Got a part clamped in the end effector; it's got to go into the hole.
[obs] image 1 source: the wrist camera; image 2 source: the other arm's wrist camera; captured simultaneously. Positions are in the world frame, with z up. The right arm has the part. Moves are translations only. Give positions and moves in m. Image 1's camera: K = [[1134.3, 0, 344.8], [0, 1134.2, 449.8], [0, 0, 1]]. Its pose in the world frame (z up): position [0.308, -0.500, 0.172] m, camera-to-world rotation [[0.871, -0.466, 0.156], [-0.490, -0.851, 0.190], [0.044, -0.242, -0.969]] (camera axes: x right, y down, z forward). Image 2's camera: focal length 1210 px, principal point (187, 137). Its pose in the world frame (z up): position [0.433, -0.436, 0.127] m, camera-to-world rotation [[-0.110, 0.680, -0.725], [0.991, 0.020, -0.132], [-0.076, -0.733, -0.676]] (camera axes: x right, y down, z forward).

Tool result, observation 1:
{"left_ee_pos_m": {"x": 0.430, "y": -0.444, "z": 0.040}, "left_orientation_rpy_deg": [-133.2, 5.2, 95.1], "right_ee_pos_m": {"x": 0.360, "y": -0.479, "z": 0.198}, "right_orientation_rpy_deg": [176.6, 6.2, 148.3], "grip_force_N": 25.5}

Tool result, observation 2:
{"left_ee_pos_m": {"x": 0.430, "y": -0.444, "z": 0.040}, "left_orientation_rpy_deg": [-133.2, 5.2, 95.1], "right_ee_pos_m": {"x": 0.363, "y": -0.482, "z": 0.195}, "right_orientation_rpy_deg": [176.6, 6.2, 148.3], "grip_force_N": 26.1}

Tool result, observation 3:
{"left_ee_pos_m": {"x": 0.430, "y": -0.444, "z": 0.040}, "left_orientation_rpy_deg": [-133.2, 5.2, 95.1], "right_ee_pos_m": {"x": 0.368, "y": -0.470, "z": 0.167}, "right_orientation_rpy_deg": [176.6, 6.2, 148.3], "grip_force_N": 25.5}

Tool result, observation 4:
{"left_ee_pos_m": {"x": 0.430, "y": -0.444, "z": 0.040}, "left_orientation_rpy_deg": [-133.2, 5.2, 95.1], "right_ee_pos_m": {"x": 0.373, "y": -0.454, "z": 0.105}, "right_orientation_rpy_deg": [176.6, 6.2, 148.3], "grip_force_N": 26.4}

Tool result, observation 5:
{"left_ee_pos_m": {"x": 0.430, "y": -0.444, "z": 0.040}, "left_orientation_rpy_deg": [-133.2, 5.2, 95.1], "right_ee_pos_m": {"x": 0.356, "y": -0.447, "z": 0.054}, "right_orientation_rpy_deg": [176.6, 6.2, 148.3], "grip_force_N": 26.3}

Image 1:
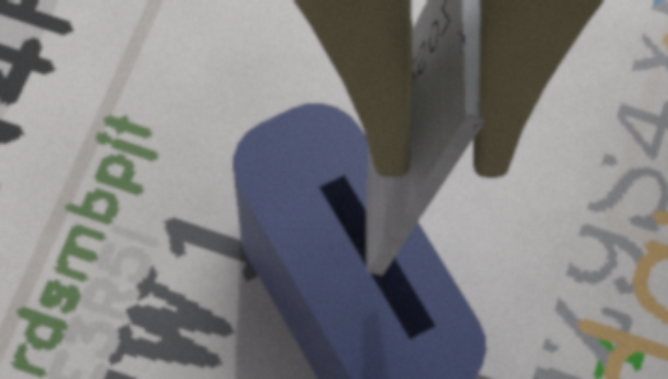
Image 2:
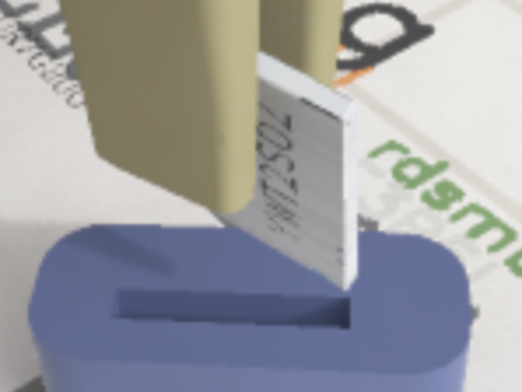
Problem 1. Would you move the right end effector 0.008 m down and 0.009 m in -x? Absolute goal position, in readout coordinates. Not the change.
{"x": 0.347, "y": -0.447, "z": 0.046}
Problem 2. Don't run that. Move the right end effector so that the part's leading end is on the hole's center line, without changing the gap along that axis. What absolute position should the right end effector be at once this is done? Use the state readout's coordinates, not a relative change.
{"x": 0.356, "y": -0.450, "z": 0.054}
